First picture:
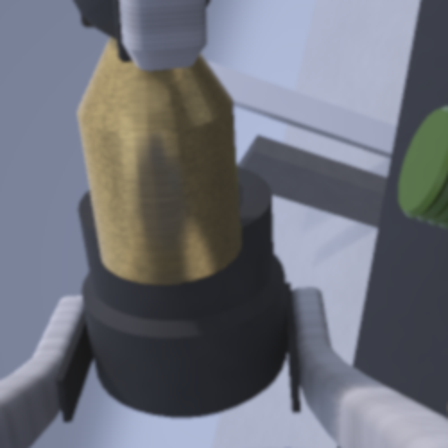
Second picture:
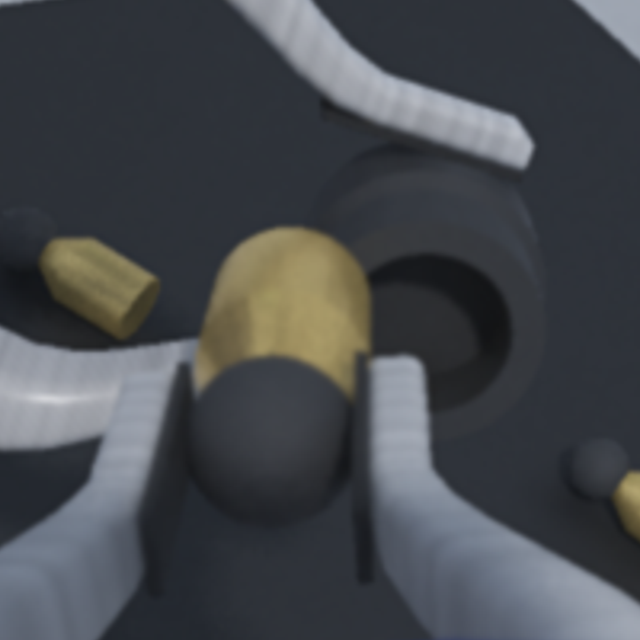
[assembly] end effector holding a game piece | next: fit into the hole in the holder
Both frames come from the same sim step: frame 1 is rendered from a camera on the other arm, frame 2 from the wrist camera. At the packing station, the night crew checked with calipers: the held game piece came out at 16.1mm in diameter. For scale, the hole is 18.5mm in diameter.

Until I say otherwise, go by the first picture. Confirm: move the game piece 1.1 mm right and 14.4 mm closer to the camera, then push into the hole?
Not yet. That move goes the wrong way. Shift the game piece 1.1 mm right and 14.4 mm farther from the camera. Then slide it straight in.
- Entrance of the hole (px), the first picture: [176, 197]
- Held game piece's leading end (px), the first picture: [172, 250]
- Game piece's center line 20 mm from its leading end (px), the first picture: [153, 79]
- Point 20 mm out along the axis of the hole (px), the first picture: [160, 44]
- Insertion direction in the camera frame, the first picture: [0.03, 0.86, 0.52]
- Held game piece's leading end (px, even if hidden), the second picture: [292, 300]
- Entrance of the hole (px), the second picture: [425, 335]
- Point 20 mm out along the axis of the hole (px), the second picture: [433, 423]
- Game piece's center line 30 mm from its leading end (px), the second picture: [273, 436]
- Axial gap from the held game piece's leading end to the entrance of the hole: 0.2 mm
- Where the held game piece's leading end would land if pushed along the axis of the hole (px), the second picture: [292, 299]
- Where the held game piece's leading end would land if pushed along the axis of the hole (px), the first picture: [172, 251]

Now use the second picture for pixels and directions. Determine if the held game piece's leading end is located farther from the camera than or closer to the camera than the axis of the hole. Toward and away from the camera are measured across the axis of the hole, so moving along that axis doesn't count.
Closer
